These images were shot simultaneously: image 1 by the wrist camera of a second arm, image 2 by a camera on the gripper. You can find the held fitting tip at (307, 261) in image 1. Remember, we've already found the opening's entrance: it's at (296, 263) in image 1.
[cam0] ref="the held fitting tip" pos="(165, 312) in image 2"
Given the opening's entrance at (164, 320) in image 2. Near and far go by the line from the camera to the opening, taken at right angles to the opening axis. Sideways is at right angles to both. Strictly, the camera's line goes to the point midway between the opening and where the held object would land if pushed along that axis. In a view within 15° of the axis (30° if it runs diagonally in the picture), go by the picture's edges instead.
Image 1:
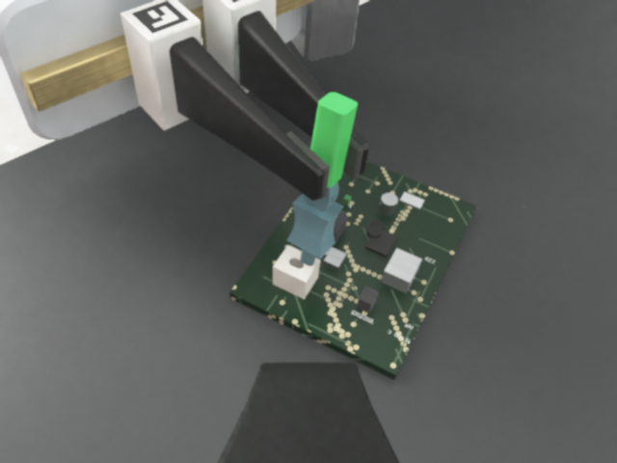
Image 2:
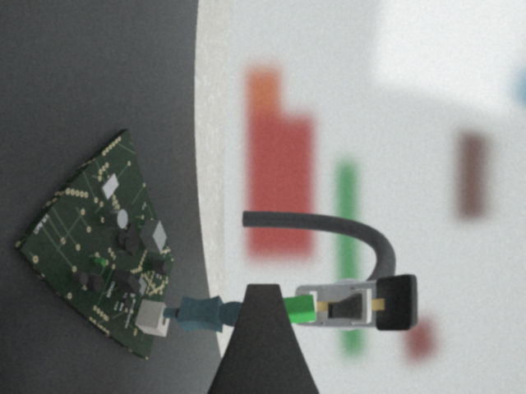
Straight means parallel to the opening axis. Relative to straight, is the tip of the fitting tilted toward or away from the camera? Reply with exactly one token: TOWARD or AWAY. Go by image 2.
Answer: AWAY
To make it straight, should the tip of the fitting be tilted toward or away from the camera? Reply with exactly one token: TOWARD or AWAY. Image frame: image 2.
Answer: TOWARD
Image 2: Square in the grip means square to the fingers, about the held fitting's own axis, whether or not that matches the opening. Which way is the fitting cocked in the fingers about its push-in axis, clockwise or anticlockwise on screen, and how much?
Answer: anticlockwise, 18.6°
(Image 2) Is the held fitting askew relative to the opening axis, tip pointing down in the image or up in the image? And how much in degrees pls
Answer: down, 3.6 degrees
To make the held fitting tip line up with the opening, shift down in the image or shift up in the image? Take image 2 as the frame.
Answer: down
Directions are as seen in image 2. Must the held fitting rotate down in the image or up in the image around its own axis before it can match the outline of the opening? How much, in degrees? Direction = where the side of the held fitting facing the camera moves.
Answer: down, 4.9 degrees
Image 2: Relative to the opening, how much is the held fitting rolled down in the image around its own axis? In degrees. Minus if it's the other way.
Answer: -4.9
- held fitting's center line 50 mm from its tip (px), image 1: (332, 133)
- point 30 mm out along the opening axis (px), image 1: (301, 202)
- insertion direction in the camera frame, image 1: [-0.06, 0.62, 0.79]
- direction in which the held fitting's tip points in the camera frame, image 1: [-0.14, 0.72, 0.68]
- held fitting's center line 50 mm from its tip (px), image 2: (288, 310)
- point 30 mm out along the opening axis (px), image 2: (235, 327)
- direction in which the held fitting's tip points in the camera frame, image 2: [-0.99, 0.13, 0.10]
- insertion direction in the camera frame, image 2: [-1.00, 0.00, 0.00]
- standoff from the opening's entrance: 0.4 mm
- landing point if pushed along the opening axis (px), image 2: (164, 312)
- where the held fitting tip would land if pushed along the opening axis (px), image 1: (307, 262)
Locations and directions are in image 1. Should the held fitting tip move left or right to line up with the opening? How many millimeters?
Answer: left, 3.3 mm
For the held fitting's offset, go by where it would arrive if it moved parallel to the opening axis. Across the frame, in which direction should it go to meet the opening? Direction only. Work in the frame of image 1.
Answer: left
